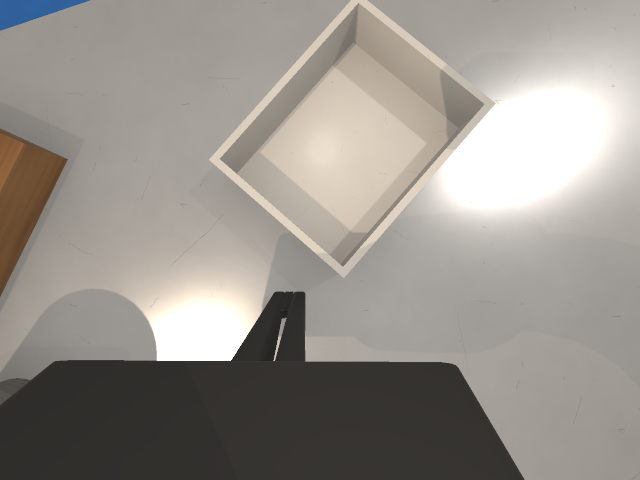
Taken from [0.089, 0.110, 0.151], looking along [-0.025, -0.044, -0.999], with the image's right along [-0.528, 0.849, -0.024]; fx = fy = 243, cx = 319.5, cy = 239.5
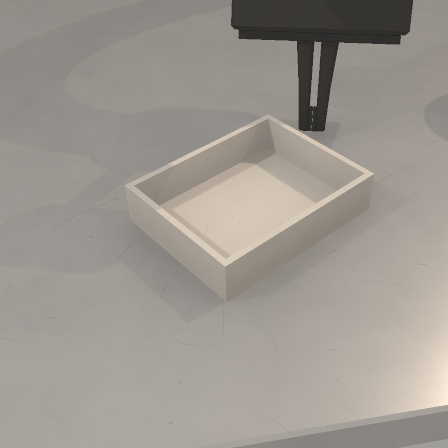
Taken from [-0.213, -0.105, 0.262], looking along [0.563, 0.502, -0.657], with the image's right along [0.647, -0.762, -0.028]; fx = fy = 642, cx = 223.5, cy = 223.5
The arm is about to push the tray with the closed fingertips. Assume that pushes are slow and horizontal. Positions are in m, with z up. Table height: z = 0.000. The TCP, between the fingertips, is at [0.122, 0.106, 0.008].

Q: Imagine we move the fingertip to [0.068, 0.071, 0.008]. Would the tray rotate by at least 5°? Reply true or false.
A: true

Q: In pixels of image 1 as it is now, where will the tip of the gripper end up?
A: [287, 186]

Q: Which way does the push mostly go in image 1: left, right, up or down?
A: up
